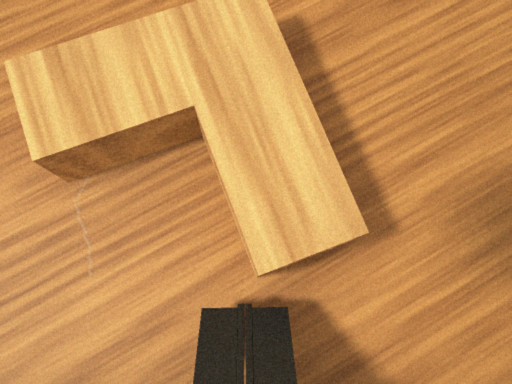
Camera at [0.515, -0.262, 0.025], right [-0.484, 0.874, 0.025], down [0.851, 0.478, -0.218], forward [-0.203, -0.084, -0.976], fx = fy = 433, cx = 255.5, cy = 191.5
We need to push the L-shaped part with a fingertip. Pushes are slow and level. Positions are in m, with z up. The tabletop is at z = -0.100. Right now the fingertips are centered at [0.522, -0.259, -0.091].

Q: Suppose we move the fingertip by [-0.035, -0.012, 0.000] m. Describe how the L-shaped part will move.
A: It slides, and turns counterclockwise by about 20° (seen from above).

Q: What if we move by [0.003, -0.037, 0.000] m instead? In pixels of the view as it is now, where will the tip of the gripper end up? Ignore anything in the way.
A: [117, 258]

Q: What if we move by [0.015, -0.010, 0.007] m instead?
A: [178, 357]

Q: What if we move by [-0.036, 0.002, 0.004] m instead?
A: [316, 198]

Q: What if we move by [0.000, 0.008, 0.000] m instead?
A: [272, 333]
